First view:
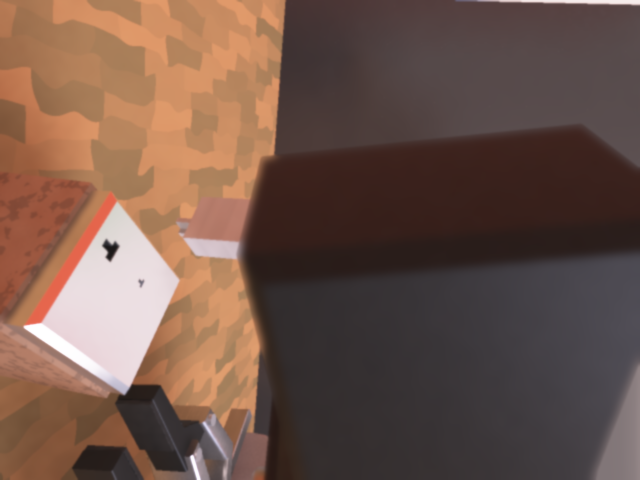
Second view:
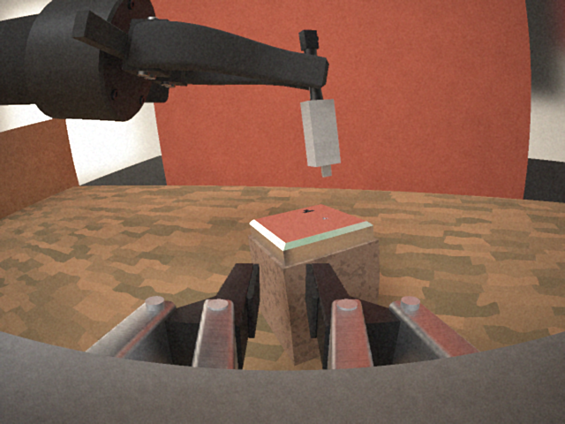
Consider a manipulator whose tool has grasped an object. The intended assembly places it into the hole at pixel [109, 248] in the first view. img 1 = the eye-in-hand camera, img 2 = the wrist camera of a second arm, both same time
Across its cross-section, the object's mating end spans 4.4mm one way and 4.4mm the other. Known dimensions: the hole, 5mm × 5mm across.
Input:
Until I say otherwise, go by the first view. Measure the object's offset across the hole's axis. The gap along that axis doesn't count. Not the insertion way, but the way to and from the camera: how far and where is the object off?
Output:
7.7 mm too far from the camera

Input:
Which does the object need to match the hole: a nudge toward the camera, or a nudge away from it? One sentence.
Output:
It needs a nudge toward the camera.

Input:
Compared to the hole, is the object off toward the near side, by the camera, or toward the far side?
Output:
Toward the far side, 7.7 mm.

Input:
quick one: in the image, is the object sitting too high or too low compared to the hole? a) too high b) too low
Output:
a
